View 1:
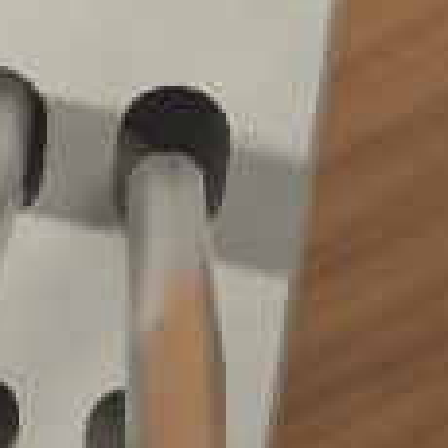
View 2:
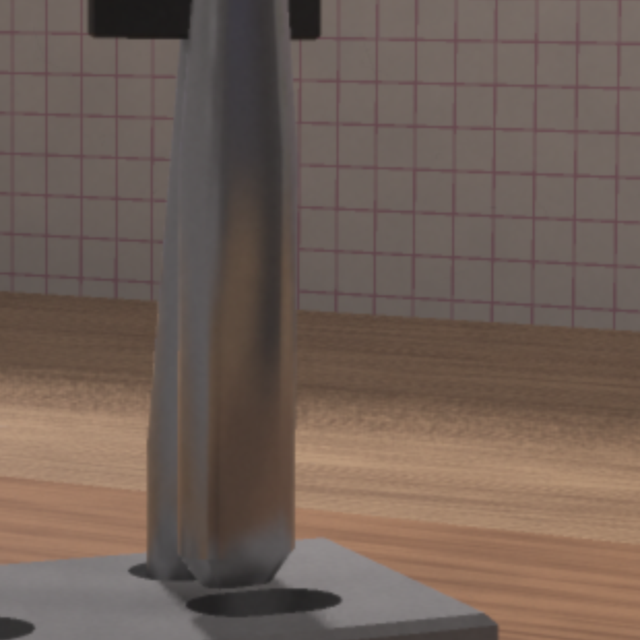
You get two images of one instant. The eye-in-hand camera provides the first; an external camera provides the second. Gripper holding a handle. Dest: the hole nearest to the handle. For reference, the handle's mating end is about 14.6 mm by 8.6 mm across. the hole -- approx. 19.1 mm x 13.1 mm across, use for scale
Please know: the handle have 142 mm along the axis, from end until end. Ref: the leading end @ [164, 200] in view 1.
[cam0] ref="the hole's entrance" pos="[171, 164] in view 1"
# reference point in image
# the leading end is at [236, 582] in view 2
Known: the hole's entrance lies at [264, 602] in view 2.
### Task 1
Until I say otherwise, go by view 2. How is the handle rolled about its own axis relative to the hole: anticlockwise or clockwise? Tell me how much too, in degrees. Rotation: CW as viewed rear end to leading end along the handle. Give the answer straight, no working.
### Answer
anticlockwise, 6°

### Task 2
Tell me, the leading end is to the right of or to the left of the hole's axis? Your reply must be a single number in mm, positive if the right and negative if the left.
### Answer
-3.4

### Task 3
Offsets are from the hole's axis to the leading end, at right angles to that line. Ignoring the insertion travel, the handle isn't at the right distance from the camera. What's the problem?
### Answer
It's too close to the camera.

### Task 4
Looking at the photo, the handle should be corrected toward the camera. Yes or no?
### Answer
No
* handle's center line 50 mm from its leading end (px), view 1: [174, 402]
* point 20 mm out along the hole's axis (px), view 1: [174, 227]
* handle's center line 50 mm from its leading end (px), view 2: [238, 163]
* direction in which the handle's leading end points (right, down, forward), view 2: [-0.01, 1.00, 0.08]
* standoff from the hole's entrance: 2.6 mm
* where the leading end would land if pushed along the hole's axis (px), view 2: [235, 604]
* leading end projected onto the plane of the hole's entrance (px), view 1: [164, 192]

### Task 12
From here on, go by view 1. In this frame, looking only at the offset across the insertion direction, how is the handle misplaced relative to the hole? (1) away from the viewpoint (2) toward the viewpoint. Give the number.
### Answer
1

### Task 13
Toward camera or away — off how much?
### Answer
3.4 mm away from the camera.
